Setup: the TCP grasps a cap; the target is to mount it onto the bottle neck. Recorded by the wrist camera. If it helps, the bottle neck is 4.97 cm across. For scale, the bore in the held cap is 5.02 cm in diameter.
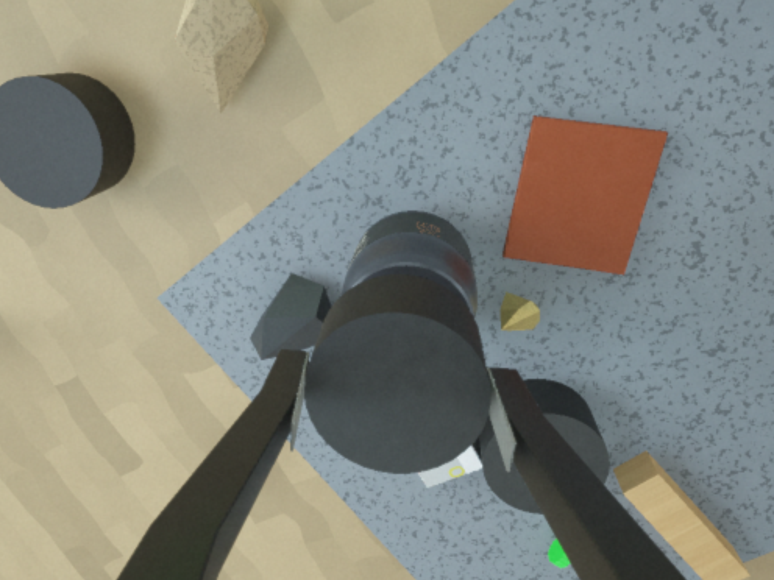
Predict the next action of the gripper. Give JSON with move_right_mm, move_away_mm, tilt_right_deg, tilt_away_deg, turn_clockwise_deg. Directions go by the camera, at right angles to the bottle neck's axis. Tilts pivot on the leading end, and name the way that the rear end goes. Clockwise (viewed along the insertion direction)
{"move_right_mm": 1.5, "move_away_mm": 0.1, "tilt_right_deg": -1, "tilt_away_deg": 0, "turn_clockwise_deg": 0}
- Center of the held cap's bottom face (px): [399, 349]
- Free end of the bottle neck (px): [405, 326]
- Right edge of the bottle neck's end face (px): [471, 334]
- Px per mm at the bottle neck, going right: 2.7
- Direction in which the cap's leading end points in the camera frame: [0.15, -0.38, 0.91]
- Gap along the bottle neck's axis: 19 mm
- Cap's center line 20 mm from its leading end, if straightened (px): [395, 378]
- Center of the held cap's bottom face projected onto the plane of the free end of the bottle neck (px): [401, 325]
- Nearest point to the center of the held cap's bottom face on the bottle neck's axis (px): [403, 350]
